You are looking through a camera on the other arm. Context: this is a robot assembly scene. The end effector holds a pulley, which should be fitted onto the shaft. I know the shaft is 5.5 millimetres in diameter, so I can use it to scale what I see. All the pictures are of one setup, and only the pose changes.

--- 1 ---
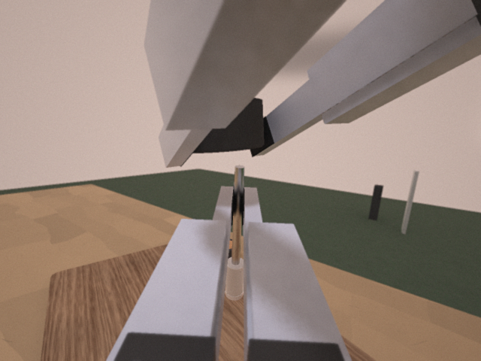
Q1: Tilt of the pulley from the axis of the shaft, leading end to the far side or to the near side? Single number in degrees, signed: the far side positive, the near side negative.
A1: -7
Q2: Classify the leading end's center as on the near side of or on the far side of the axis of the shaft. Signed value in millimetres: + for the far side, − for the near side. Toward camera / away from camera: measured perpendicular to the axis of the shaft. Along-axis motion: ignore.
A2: -1.1
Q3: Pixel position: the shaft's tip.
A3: [239, 166]
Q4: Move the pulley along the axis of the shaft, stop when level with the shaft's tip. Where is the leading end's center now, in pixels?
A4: [222, 166]

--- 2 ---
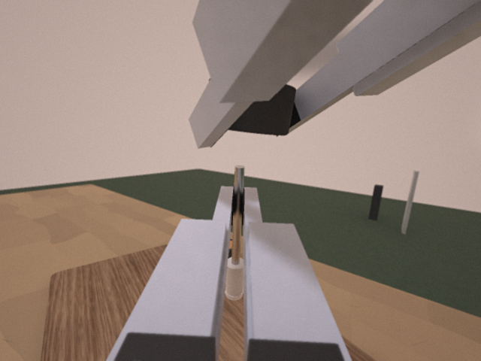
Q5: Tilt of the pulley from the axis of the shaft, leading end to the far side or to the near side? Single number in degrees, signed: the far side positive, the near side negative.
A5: -4
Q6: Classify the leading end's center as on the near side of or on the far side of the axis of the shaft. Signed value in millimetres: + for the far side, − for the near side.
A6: +5.2
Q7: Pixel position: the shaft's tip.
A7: [239, 166]
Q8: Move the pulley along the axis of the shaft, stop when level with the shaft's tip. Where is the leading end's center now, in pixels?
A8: [245, 164]

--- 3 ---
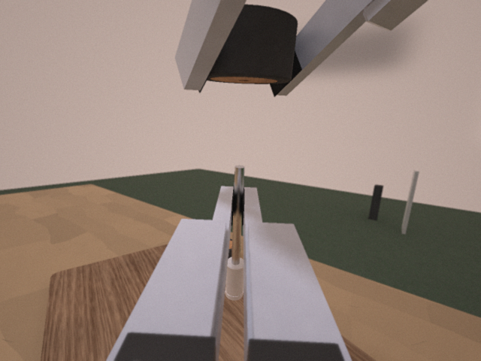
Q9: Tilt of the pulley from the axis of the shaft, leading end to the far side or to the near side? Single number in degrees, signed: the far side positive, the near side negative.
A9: 0
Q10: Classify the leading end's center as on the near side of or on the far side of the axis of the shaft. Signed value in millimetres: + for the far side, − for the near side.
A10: -0.1
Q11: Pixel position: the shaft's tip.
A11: [239, 166]
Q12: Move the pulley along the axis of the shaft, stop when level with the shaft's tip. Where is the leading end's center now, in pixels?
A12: [240, 166]
